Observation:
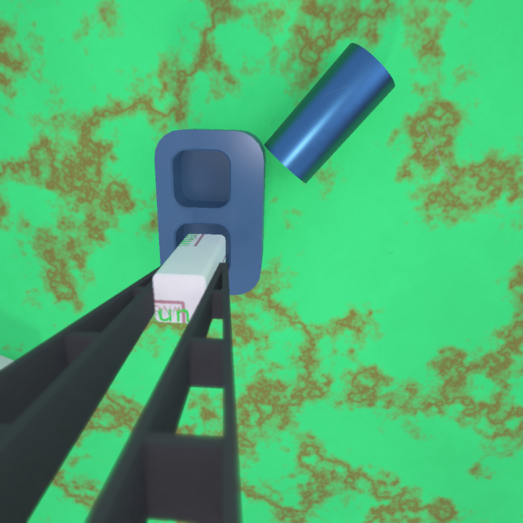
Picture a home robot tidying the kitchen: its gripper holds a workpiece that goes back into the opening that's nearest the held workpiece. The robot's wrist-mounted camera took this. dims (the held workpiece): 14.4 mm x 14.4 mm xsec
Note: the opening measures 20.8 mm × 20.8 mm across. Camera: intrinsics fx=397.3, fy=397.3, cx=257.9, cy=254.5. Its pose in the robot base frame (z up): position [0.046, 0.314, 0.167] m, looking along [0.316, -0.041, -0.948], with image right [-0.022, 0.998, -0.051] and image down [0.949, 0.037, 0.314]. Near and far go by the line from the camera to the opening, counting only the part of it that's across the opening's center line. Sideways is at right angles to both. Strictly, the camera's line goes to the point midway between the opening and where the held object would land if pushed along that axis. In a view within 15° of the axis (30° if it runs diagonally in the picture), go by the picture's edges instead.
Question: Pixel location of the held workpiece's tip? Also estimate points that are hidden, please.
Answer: (206, 252)
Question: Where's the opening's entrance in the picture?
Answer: (202, 250)
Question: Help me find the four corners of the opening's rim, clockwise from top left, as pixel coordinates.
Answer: (174, 223), (229, 225), (229, 276), (176, 274)
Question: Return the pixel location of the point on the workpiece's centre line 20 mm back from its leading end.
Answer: (195, 271)
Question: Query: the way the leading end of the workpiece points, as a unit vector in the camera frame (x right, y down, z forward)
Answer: [0.05, -0.31, 0.95]
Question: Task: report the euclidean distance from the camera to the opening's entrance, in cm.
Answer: 15.6 cm
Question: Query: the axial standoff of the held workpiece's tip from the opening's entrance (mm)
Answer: 7.1
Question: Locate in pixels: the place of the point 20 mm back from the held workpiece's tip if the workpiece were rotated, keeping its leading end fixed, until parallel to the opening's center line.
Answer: (195, 271)
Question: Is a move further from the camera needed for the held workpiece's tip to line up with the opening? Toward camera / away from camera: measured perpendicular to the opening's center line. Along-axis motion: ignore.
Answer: yes
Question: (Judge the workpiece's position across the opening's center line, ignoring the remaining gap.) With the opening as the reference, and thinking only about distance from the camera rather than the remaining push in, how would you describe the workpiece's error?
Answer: Closer to the camera than the target
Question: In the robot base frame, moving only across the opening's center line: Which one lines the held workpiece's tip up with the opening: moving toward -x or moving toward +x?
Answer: +x
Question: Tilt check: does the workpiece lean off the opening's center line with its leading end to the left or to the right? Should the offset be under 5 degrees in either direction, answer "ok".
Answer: ok
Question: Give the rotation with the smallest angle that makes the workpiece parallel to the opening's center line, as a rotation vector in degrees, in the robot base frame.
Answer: [0, 0, 0]
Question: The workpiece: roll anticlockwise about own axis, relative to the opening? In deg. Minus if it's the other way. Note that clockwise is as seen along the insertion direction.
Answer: 0
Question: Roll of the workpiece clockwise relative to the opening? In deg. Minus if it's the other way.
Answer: 0
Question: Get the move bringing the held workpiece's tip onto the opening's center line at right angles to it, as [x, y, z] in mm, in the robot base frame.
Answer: [1.6, -2.8, 0.0]
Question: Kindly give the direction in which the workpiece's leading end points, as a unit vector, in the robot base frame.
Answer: [0.00, 0.00, -1.00]
